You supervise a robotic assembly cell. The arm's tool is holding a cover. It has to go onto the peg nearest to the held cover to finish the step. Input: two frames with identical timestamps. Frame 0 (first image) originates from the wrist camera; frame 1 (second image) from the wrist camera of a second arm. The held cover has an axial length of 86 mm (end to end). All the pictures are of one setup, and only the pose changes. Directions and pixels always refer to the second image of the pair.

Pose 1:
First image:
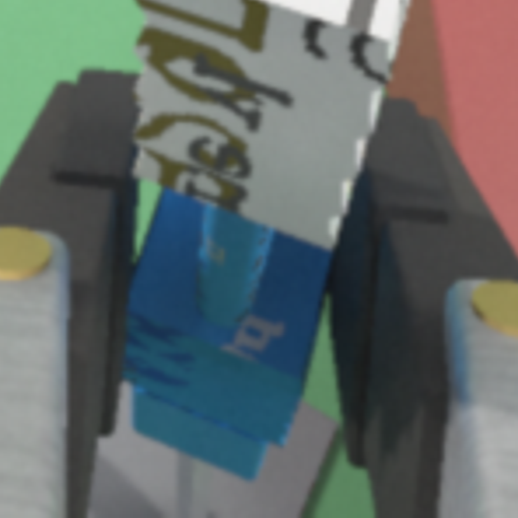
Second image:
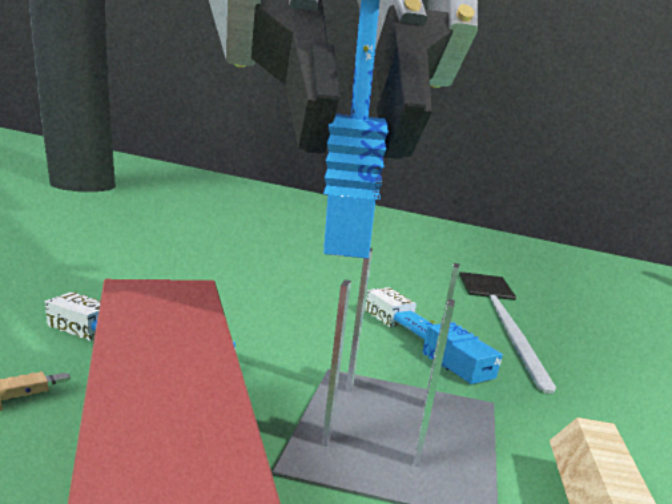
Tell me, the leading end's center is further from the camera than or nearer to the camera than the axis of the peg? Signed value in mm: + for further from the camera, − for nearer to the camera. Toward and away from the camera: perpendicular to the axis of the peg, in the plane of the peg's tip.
-2
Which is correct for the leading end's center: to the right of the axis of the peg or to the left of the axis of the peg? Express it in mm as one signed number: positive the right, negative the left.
-1
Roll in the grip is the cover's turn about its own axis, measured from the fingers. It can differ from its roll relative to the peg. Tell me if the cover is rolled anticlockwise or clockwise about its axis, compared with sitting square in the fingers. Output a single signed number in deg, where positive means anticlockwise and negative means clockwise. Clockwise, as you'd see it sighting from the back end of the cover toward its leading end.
-14.6
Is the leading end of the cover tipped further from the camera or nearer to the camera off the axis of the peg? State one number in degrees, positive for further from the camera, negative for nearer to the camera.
-0.3
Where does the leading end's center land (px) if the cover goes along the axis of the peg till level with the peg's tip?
[342, 285]
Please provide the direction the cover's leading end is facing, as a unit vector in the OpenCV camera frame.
[-0.10, 0.88, 0.46]

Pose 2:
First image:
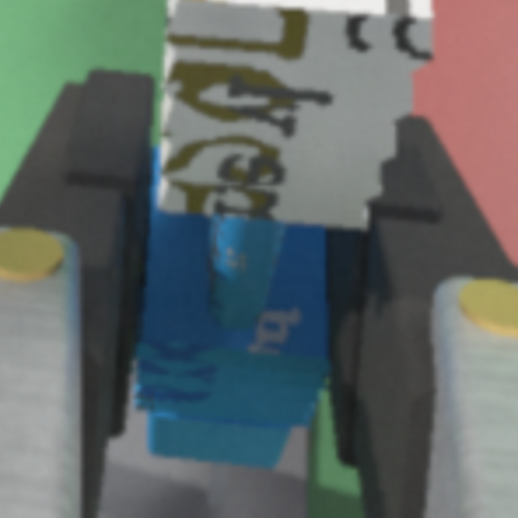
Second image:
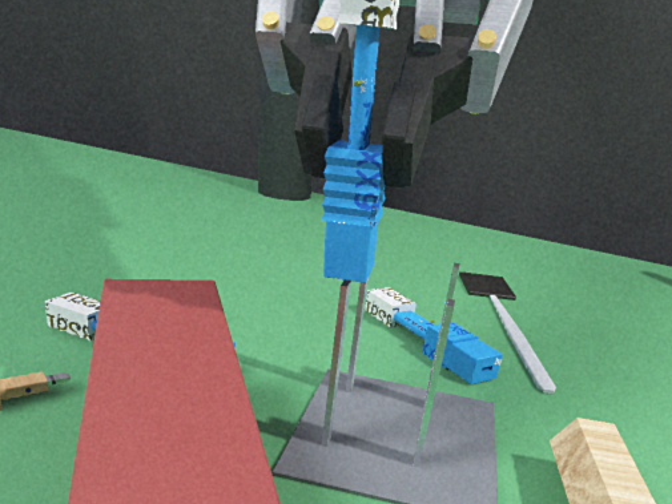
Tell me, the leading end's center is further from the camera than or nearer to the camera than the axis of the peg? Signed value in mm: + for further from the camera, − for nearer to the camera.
-1
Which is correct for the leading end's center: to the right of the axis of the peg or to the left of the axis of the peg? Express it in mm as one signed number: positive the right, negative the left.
+1
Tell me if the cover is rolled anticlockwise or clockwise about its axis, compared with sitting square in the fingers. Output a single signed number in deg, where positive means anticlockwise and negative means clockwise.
+1.0
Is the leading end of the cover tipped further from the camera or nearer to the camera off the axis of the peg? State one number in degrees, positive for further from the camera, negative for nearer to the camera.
+2.0
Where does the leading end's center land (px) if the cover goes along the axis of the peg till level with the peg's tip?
[347, 284]
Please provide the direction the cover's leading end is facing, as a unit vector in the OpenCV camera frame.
[-0.08, 0.86, 0.50]

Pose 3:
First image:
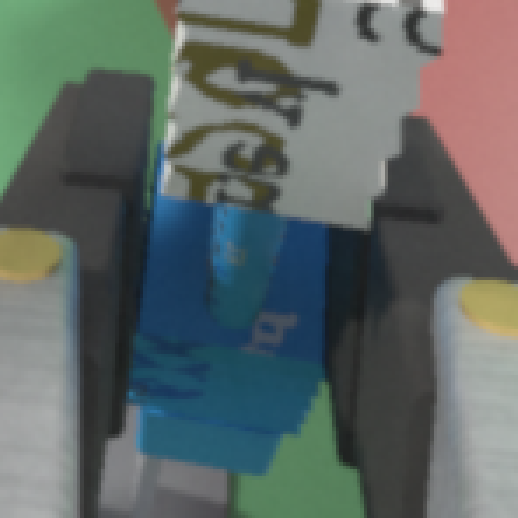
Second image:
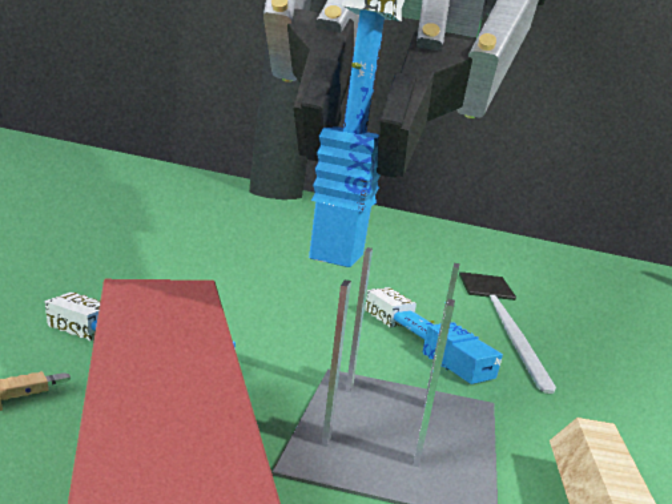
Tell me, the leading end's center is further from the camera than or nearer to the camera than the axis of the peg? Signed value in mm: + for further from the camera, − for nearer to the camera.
+1
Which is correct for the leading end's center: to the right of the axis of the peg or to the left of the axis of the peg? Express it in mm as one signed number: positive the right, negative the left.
-4
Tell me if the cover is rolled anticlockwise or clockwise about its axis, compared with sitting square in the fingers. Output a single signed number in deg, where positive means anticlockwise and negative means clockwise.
-2.9
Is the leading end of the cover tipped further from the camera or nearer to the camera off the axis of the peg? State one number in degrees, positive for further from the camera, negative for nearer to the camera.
-1.0
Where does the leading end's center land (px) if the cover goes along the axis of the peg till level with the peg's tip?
[334, 280]
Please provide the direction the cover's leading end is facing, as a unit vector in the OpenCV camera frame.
[-0.15, 0.88, 0.45]

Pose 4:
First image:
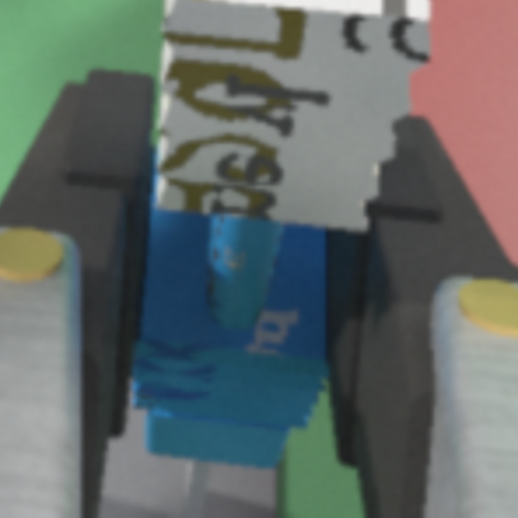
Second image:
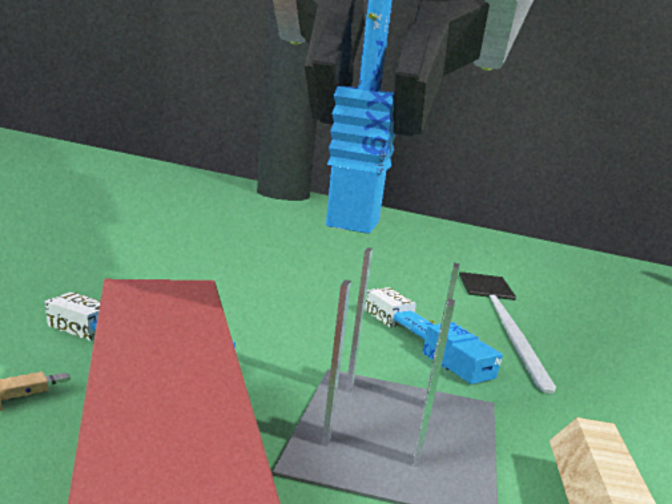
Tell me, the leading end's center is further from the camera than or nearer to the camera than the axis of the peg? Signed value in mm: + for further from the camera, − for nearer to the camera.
0
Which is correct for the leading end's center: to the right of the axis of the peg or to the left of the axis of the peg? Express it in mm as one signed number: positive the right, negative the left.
0
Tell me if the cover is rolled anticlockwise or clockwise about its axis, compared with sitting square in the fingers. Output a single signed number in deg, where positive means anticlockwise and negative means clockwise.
0.0
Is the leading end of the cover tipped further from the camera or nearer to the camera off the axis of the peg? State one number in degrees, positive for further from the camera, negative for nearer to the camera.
0.0
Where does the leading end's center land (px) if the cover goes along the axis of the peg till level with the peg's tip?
[345, 283]
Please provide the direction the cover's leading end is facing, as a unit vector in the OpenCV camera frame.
[-0.12, 0.88, 0.47]

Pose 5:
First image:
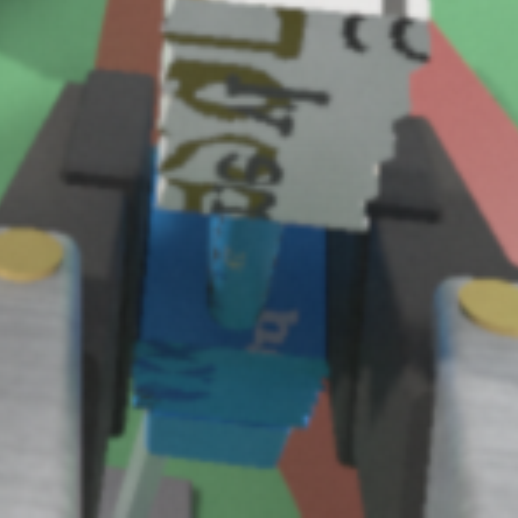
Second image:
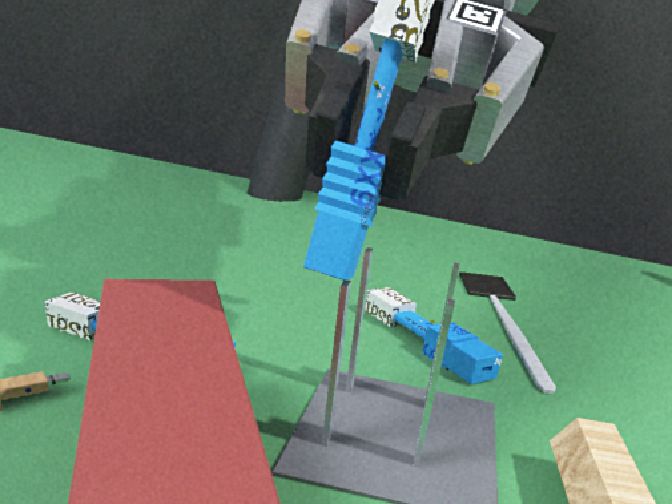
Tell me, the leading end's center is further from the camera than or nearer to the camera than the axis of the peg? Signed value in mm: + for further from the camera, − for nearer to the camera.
-3
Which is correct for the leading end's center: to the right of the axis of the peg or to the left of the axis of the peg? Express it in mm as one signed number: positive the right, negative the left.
-5
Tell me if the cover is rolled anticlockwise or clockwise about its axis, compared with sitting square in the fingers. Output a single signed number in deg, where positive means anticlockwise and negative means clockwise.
0.0
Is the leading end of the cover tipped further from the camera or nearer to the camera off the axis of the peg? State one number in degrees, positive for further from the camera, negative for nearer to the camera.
-13.3
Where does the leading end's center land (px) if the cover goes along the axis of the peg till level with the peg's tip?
[327, 284]
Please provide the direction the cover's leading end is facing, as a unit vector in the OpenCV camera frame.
[-0.29, 0.93, 0.24]

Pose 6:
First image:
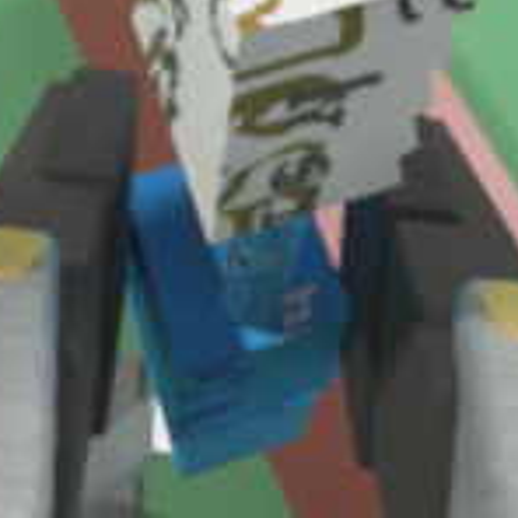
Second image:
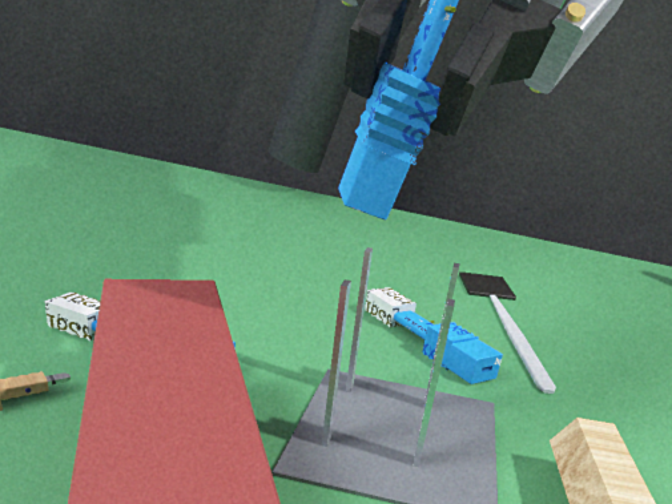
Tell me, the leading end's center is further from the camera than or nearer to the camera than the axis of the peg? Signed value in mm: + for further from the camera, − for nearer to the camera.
0
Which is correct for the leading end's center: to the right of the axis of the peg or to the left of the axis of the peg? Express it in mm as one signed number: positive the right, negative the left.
+2
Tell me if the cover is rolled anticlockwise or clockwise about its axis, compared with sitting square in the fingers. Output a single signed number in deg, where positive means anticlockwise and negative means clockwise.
+23.0
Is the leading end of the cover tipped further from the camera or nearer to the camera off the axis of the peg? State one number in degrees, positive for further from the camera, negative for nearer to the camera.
+2.1
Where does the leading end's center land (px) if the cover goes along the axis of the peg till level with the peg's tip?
[351, 283]
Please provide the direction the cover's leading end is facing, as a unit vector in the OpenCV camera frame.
[-0.37, 0.80, 0.48]
